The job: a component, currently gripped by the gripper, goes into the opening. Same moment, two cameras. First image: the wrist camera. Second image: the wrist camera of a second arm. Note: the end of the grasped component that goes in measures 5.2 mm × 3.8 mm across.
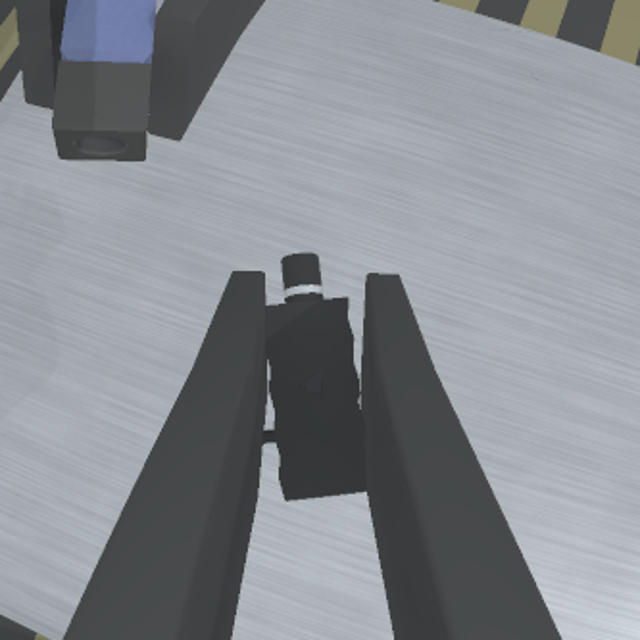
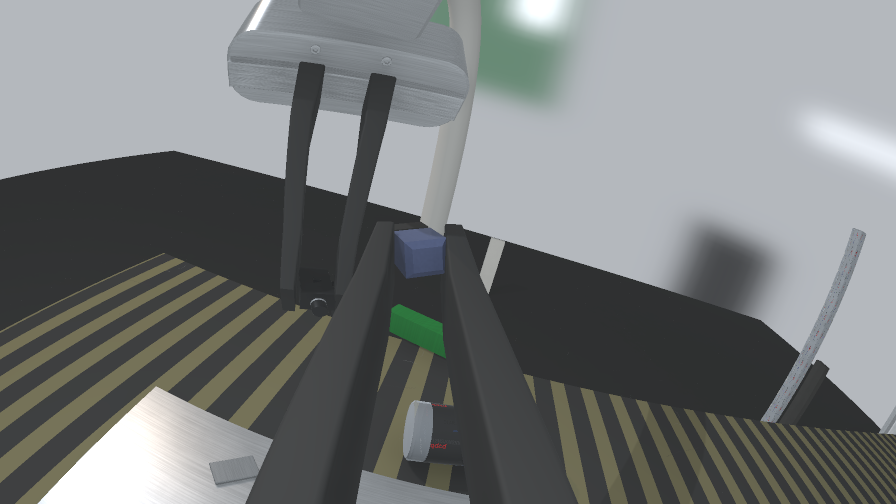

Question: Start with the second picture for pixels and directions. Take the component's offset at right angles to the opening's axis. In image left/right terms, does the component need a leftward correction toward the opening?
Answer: No
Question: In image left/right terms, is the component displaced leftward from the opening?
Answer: Yes
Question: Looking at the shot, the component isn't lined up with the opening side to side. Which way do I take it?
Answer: Right
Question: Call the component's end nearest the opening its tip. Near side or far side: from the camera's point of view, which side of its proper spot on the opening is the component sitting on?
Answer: Far side
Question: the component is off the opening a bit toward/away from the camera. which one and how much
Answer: away, 12.8 mm
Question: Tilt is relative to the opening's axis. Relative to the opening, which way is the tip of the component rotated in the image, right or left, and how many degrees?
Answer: Right, 2 degrees
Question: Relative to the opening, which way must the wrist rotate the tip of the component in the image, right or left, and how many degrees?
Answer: Left, 2 degrees
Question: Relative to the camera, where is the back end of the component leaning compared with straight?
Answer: Toward the camera
